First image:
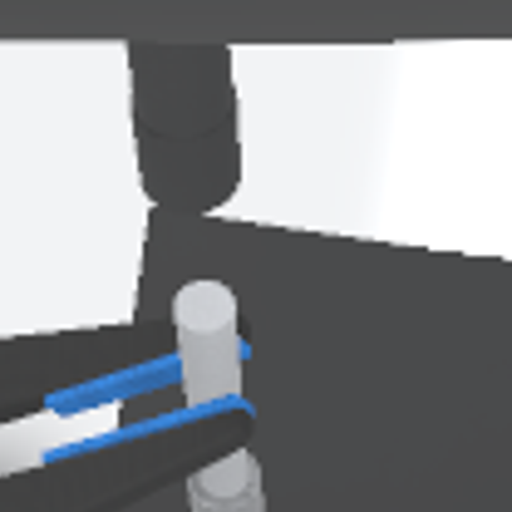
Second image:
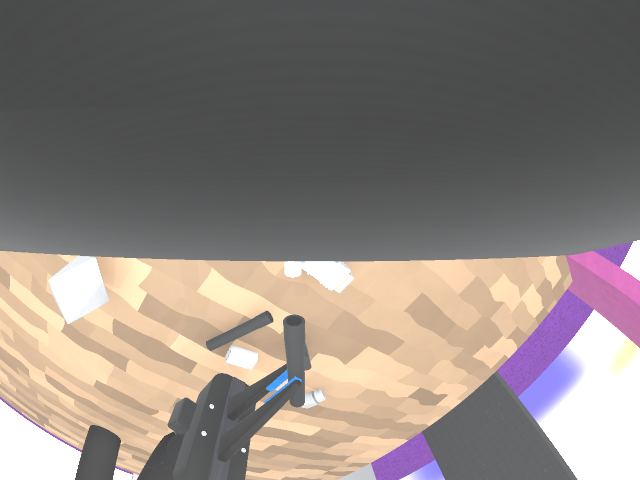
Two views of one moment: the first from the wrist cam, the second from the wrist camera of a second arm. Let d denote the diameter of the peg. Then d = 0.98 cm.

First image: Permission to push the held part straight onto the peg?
Yes. It's lined up and straight, so push it straight on.
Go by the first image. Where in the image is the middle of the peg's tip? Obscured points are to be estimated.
(204, 306)
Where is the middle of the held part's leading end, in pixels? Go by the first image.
(190, 175)
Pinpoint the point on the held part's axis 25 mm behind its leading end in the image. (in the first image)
(178, 52)
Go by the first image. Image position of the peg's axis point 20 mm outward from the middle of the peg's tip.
(196, 233)
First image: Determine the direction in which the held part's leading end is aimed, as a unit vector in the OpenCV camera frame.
[-0.01, 0.75, 0.66]
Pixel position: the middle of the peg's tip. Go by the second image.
(292, 273)
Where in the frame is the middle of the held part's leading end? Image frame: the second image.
(294, 320)
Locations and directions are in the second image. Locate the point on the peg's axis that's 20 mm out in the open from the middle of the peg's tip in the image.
(293, 302)
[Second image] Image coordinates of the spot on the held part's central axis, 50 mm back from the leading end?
(296, 373)
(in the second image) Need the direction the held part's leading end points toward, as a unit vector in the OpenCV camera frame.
[0.02, -0.94, -0.34]
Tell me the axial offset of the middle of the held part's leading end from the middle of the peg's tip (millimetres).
34.1 mm
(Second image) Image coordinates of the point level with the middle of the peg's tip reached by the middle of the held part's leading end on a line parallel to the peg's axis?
(292, 273)
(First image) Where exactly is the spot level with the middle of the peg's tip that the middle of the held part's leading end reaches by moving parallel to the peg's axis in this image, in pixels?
(204, 306)
